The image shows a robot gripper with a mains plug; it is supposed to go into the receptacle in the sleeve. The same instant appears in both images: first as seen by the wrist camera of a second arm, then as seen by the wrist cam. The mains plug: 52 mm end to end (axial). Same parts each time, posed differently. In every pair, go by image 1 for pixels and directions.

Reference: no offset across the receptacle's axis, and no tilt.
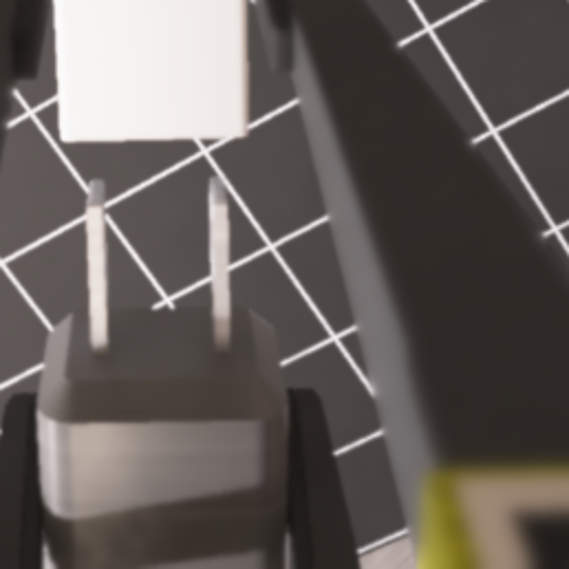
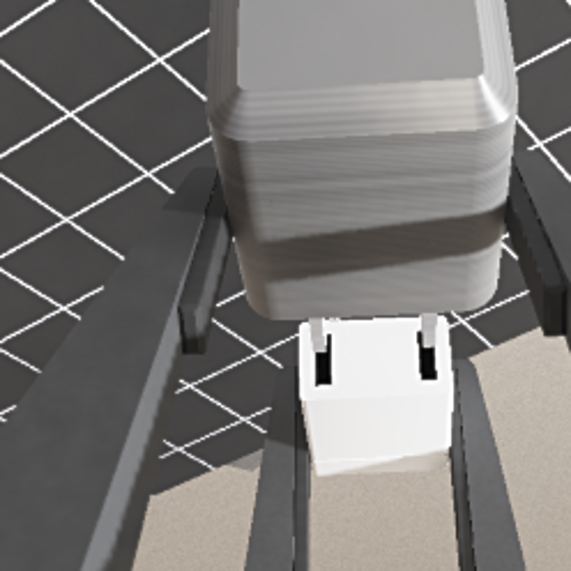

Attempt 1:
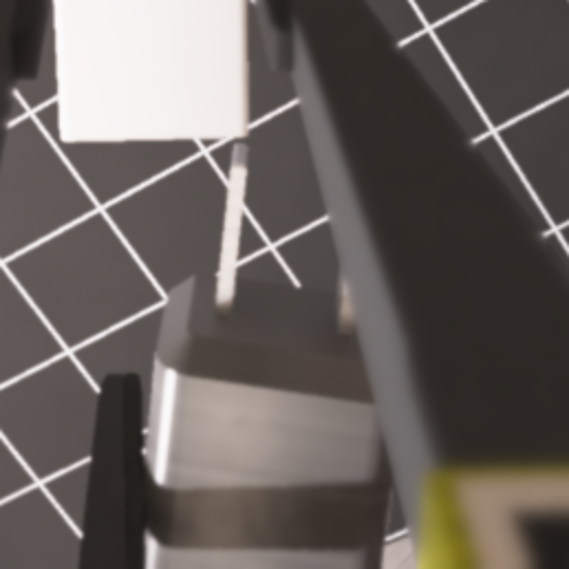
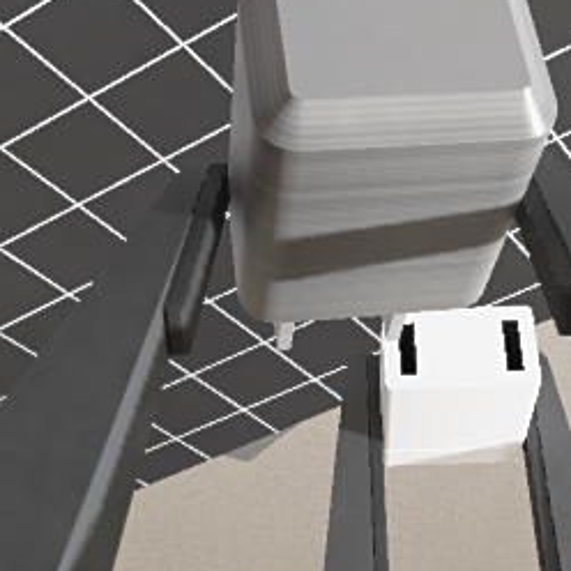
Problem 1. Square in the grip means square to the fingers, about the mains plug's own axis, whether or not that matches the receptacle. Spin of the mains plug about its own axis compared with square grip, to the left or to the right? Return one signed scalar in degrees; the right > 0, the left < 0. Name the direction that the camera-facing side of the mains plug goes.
-6
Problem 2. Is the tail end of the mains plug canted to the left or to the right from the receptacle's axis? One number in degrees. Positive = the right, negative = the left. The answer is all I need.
-7

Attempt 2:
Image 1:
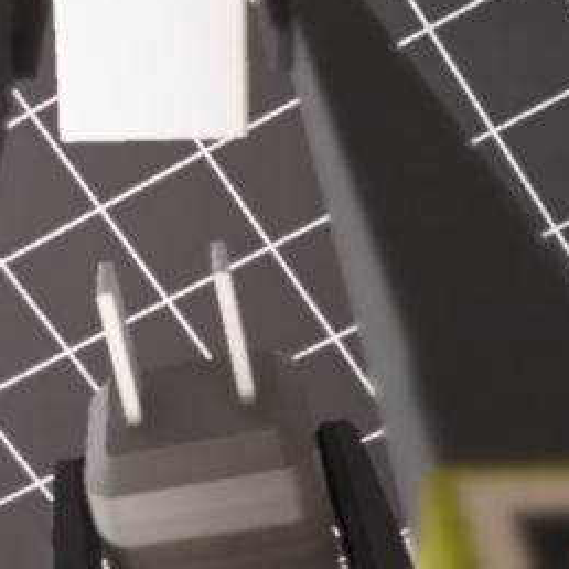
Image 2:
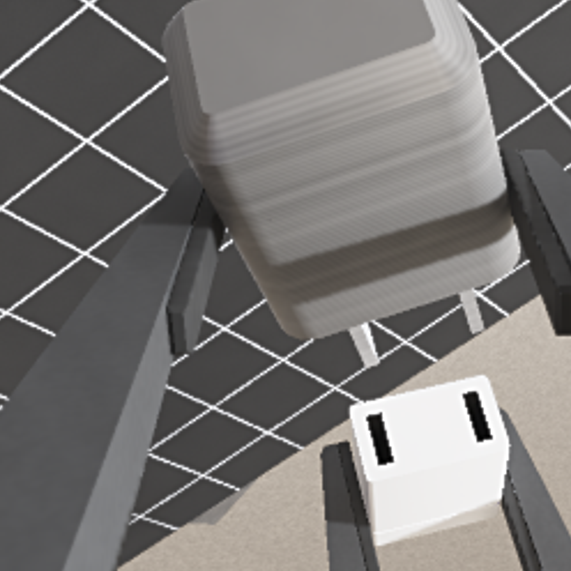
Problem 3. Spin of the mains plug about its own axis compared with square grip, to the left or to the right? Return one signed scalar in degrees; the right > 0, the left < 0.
-11
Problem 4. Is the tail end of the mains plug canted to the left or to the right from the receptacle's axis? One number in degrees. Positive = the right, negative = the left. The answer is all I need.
+10

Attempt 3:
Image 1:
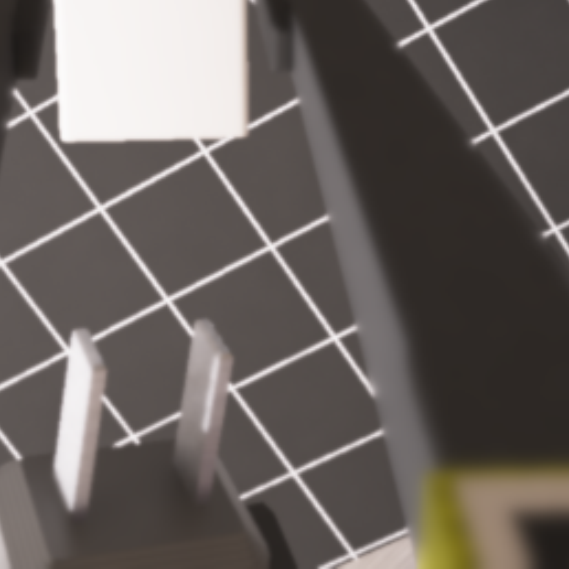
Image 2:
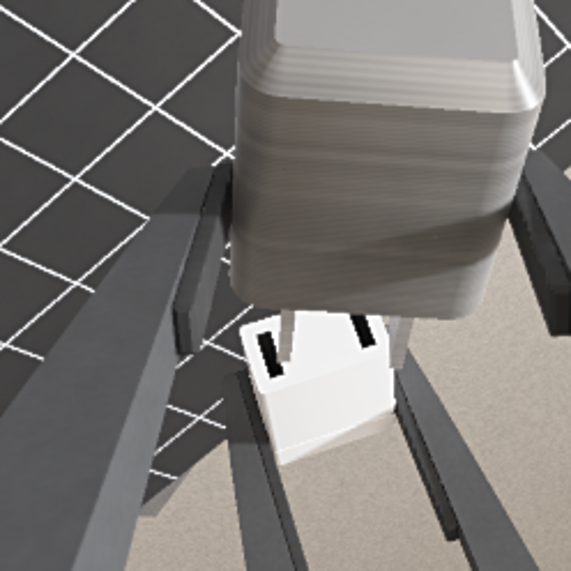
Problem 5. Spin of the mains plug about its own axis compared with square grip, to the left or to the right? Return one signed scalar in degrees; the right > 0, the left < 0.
+2
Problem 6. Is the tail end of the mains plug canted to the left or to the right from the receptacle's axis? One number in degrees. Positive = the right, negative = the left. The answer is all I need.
-9

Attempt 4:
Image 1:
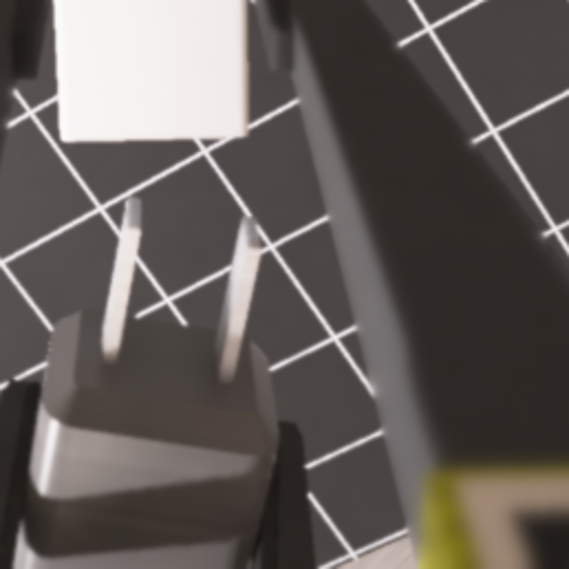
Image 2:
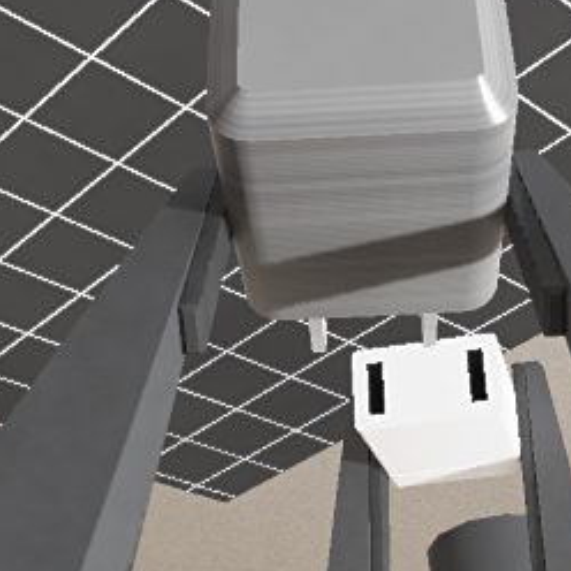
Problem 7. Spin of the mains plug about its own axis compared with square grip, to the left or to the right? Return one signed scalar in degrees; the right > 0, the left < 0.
0
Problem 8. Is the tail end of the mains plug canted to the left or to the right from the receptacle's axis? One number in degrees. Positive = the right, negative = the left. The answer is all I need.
-11

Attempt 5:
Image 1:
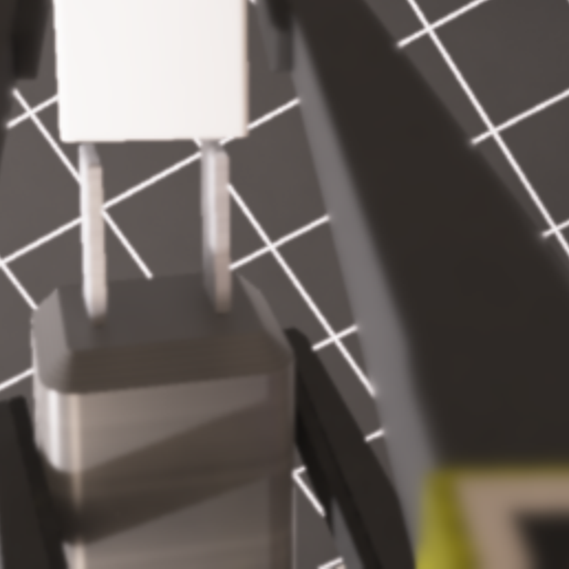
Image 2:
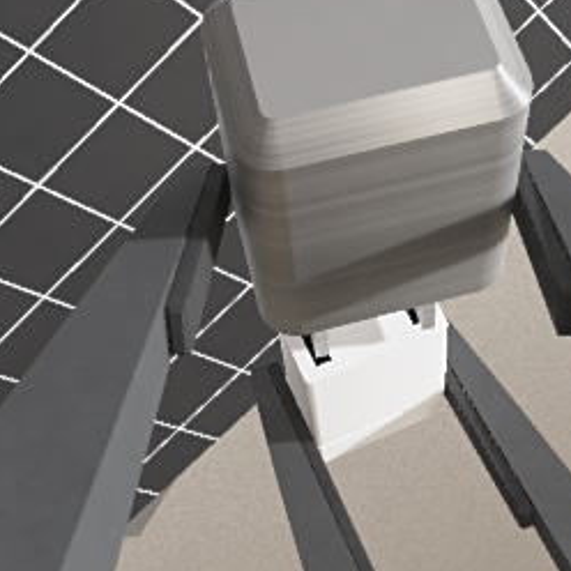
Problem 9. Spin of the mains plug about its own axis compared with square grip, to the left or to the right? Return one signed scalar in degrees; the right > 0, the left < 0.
-13
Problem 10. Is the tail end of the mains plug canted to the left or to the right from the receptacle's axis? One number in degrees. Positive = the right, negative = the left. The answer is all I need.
0
